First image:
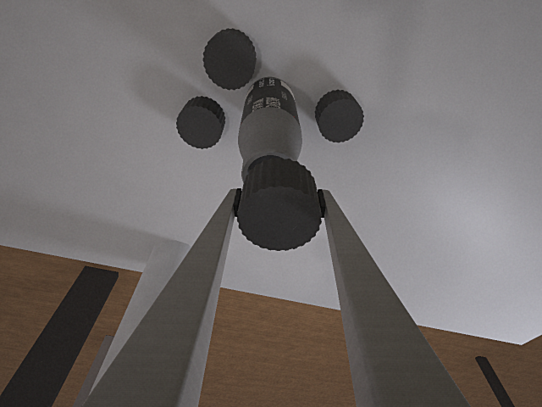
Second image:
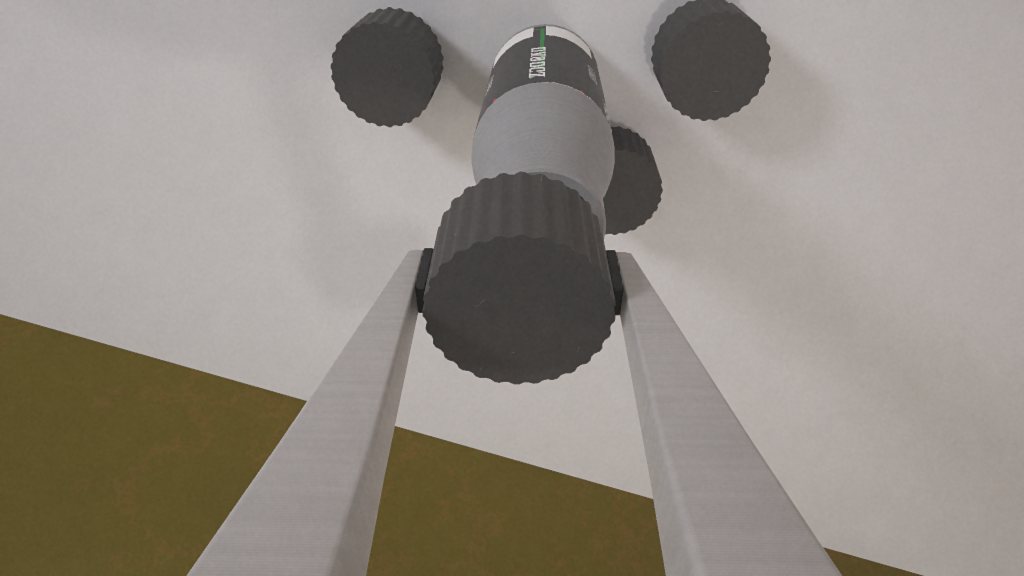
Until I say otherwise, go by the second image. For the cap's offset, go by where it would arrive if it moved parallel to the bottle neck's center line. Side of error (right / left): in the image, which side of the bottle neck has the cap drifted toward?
Left
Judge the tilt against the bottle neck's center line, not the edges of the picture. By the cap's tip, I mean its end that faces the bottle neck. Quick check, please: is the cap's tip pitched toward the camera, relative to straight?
Yes
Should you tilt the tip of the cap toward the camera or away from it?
away
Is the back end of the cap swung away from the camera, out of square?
Yes
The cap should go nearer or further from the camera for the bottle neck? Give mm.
Further, 1.7 mm.
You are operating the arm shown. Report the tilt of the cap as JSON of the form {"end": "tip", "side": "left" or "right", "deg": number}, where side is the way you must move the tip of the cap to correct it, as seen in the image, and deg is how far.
{"end": "tip", "side": "right", "deg": 2.0}
